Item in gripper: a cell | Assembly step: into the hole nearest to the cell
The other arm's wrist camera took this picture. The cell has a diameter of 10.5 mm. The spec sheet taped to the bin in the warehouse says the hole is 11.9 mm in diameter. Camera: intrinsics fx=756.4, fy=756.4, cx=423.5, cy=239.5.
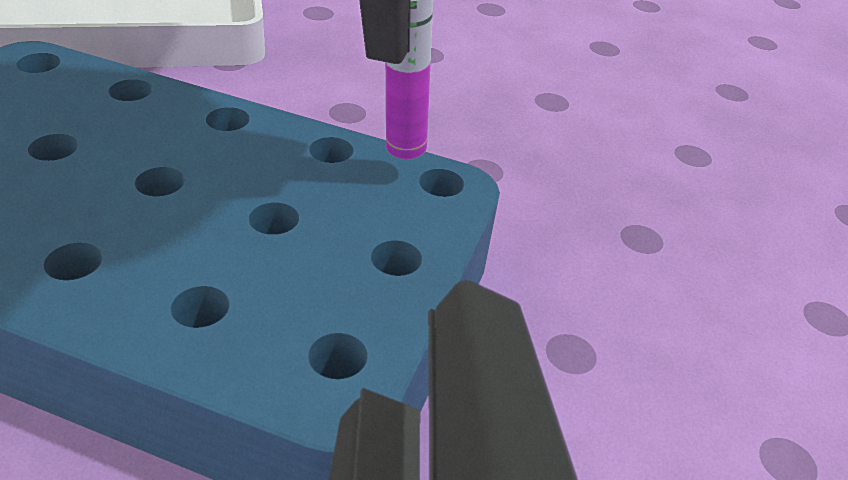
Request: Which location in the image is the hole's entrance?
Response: (441, 182)
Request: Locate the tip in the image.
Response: (406, 146)
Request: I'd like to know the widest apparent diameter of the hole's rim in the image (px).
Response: 45 px
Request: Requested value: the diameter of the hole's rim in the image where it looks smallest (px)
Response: 27 px
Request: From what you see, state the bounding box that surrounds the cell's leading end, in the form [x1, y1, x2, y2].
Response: [386, 134, 426, 159]
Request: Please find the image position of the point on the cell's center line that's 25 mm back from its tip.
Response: (407, 63)
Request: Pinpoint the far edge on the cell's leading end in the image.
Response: (408, 134)
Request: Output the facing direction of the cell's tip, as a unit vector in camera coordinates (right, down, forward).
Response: [-0.03, 0.69, 0.73]
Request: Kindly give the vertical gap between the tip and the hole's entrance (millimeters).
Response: 9.1 mm
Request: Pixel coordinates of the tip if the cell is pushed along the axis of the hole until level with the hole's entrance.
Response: (403, 175)
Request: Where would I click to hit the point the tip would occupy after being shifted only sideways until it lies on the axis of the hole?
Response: (445, 154)
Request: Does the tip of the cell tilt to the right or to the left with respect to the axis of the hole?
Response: Right
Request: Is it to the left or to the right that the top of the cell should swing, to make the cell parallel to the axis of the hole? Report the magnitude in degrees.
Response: Right, 3 degrees
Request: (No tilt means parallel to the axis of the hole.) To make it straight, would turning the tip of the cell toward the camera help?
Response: Yes
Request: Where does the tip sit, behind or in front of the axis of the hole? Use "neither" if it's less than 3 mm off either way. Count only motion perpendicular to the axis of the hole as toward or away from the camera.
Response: neither
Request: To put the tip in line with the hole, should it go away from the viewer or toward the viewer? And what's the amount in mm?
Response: Toward, 1.3 mm
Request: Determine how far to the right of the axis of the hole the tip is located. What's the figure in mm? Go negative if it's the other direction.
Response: -10.1
